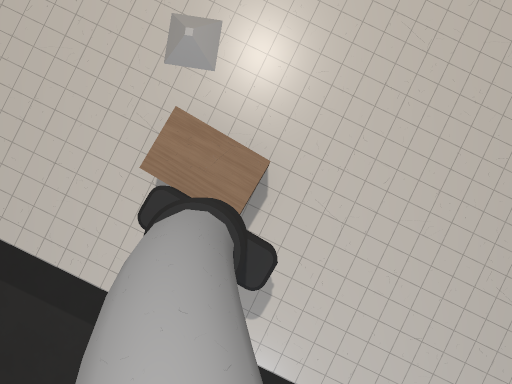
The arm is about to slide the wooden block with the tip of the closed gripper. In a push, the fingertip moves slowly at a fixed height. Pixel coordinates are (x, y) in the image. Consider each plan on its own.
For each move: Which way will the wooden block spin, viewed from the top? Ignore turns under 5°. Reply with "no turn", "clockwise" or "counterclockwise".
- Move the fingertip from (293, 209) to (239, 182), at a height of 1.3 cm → no turn
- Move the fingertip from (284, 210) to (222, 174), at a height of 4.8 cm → no turn
